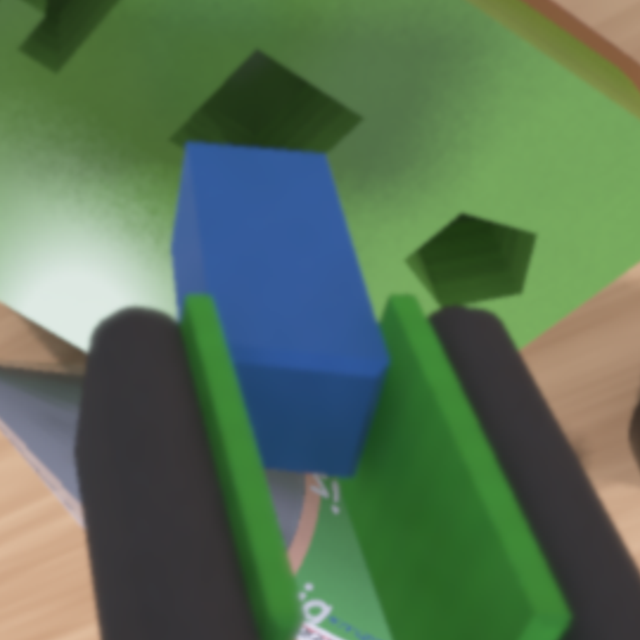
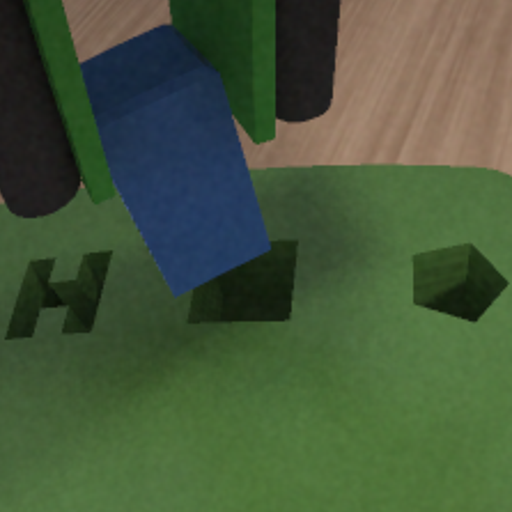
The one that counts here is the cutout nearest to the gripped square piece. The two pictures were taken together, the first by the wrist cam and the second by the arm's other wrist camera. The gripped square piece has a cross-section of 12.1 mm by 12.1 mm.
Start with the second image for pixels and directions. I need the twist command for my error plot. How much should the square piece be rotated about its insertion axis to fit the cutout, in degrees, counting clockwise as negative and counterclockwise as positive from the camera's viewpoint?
-31.4°
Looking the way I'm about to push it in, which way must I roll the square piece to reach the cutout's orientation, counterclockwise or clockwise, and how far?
Clockwise, 31.4°.
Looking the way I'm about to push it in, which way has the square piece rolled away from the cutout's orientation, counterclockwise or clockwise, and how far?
Counterclockwise, 31.4°.
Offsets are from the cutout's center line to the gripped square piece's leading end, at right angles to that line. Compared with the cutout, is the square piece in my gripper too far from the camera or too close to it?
It's too close to the camera.
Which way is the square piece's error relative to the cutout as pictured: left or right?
Left
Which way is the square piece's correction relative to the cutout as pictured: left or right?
Right
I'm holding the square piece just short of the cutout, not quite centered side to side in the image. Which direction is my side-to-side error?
Leftward.
